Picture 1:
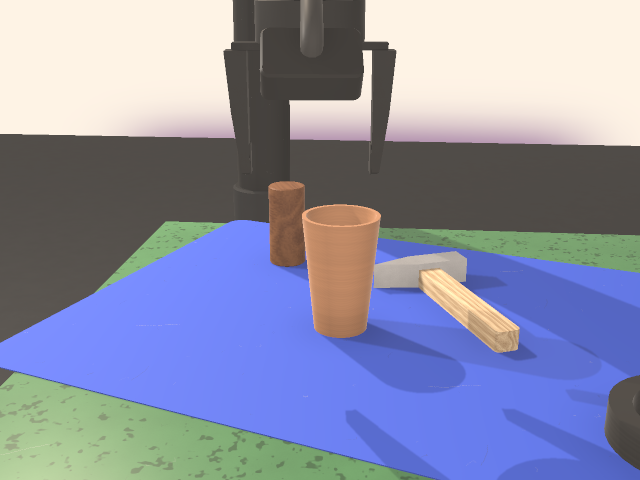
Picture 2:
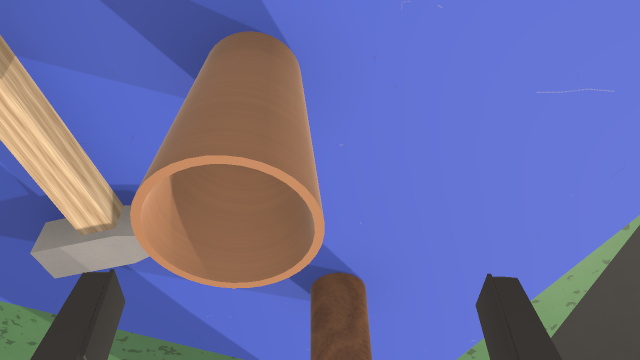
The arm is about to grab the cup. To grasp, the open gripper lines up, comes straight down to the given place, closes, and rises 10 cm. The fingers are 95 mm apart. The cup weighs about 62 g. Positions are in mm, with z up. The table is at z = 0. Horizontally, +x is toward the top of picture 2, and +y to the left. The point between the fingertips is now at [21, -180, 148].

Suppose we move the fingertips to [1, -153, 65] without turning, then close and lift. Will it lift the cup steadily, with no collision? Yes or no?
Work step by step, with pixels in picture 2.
Open fingertips: [123, 148] and [359, 152]
Their height above the table: 65 mm
Way in: clear.
The fingers overlap it by 40 mm from their tips.
Width at the pads: 65 mm
Once gripped, the pads press on it head-on.
Weight: about 62 g
Center of mass: [243, 137], 4 mm horizontally from the middle of where it's gripped
The pads can hold that.
Answer: Yes

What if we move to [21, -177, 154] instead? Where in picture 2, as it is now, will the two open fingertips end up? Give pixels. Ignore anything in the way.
[103, 303] and [475, 307]

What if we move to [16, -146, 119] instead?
[42, 219] and [349, 223]

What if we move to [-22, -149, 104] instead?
[99, 261] and [351, 264]
